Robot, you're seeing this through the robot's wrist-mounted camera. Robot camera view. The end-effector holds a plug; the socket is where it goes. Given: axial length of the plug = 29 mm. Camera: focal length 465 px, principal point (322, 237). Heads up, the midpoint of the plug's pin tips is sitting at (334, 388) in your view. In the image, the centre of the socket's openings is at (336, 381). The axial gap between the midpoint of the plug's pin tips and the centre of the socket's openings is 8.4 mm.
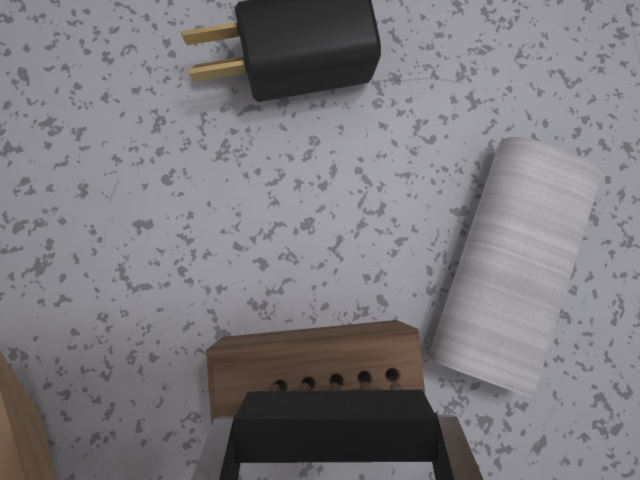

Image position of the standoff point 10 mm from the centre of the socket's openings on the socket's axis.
(339, 389)
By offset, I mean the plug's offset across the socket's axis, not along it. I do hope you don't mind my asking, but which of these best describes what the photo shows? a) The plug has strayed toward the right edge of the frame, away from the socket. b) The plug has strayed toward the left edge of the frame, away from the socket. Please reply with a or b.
b
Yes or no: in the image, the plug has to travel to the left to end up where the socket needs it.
No
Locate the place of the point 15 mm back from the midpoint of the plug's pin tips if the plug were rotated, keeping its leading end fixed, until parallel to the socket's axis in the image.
(340, 403)
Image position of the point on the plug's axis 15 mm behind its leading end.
(335, 412)
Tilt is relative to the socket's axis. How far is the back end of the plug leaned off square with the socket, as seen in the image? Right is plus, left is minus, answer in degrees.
-5°
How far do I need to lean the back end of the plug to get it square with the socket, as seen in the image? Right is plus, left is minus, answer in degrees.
5°
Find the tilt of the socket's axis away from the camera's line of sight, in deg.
13°
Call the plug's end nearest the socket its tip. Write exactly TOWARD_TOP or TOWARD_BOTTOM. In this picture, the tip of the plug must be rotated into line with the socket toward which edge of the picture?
TOWARD_BOTTOM
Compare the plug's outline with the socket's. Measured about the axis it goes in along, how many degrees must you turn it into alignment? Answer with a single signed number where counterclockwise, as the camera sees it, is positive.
+4 degrees
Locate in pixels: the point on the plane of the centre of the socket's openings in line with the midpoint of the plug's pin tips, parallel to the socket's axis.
(332, 381)
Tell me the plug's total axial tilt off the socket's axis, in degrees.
9°
